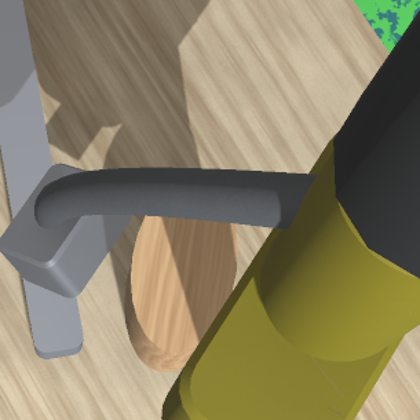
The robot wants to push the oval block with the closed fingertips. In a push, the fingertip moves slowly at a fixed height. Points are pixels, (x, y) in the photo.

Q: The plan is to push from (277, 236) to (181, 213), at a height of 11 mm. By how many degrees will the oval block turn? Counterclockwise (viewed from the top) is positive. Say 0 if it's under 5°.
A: 29
